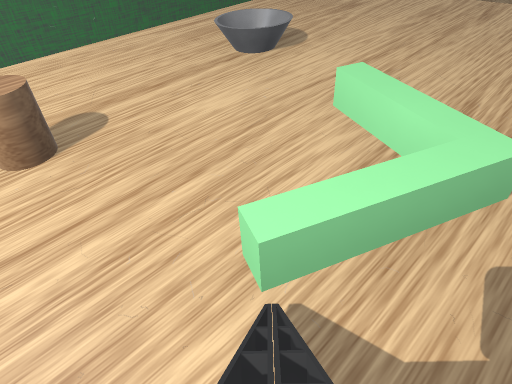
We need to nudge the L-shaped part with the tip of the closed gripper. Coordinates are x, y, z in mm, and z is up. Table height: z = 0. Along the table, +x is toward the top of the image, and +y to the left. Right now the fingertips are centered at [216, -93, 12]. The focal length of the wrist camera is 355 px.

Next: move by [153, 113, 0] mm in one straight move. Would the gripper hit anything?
No.

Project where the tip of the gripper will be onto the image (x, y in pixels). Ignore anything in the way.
[107, 127]

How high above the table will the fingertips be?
12 mm
